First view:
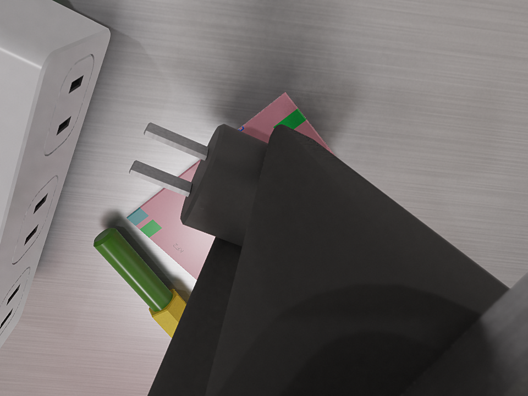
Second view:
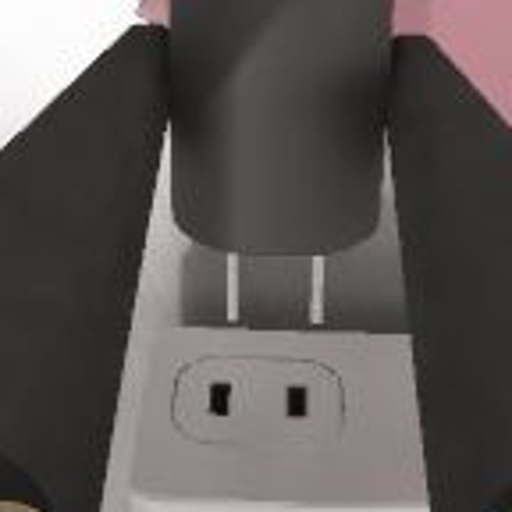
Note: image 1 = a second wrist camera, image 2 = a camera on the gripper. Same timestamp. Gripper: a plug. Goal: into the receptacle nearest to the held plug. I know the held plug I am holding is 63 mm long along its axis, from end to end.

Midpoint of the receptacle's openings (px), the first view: [70, 105]
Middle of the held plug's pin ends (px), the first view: [138, 147]
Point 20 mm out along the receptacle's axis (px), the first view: [141, 137]
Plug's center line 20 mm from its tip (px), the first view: [205, 175]
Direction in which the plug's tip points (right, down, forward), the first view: [-0.89, -0.37, -0.25]
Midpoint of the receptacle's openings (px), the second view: [258, 400]
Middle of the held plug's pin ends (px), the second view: [274, 311]
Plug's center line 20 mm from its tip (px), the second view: [276, 200]
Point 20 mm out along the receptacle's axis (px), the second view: [260, 306]
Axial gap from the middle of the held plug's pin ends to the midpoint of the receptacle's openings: 21 mm
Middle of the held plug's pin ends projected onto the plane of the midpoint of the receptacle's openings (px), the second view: [271, 409]
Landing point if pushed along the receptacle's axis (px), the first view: [64, 114]
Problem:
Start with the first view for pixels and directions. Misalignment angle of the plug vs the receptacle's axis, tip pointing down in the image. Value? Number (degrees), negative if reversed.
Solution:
1.8
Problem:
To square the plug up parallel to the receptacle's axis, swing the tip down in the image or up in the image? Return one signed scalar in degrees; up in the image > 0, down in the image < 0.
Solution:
1.8
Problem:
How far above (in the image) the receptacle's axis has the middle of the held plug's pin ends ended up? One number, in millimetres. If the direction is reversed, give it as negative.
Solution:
-3
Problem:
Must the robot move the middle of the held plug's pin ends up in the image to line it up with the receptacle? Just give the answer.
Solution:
Yes
